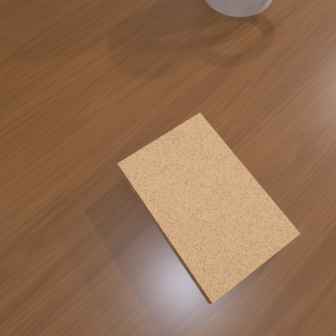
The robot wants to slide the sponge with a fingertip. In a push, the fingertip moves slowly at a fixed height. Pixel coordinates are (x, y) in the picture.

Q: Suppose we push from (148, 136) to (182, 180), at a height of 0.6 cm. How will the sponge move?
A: It slides along with almost no turn.

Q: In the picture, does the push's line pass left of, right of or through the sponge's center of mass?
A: Through it

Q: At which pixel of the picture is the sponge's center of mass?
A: (204, 203)

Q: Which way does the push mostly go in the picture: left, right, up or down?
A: down
